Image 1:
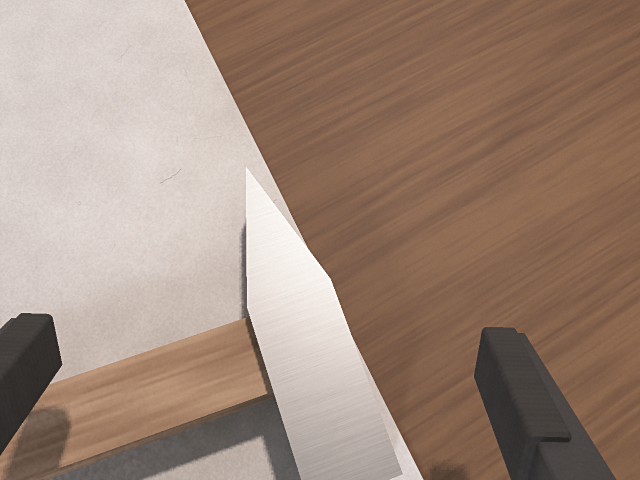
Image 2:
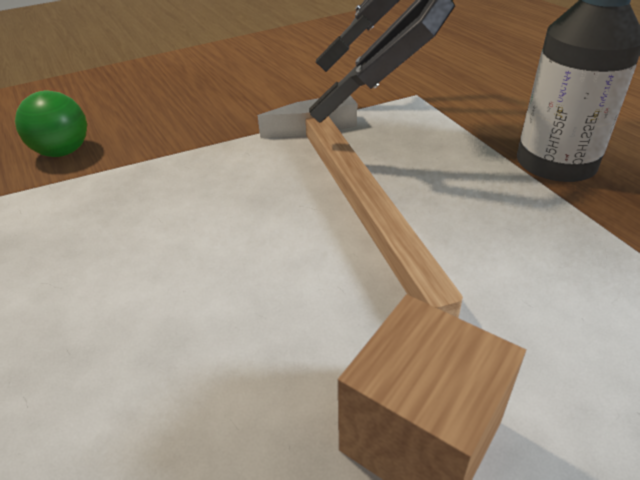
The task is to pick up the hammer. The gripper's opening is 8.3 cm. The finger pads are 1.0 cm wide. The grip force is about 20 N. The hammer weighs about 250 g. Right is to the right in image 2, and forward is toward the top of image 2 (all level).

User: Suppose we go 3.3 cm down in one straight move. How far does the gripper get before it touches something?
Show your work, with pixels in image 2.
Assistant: Path of the gripper's tip: (318, 88) to (319, 127)
Height above the table: 3.8 cm to 0.5 cm
After 1.9 cm, a finger hits the hammer at (321, 143).
Answer: About 1.9 cm
